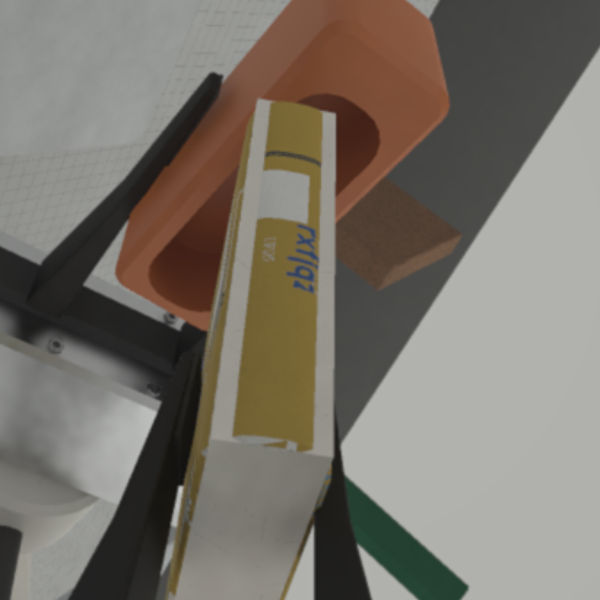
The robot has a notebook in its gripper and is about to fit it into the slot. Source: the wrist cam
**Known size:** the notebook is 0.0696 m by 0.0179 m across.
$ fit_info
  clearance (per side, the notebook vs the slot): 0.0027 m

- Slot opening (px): (257, 213)
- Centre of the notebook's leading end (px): (267, 234)
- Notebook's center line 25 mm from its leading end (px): (259, 312)
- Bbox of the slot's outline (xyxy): [149, 95, 379, 310]
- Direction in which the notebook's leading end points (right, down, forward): [0.03, -0.65, 0.76]
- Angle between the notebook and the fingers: 16°
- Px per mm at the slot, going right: 4.2
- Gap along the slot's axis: 15.3 mm
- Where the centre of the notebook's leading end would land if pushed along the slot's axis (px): (270, 194)
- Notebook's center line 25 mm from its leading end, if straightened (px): (261, 310)

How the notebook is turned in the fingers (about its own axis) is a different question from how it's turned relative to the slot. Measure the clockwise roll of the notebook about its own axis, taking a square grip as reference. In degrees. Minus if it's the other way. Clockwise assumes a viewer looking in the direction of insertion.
12

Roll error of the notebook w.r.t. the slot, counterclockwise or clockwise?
Counterclockwise

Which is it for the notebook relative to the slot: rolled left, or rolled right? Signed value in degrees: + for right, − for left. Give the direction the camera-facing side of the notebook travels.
-27

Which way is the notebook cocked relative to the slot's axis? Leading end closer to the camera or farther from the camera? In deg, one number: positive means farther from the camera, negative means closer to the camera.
-1

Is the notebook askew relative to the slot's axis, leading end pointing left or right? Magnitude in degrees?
1° right

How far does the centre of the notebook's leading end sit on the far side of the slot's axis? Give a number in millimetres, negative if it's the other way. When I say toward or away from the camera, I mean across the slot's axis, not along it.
-5.9

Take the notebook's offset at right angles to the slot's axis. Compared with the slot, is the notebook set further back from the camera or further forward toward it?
Further forward
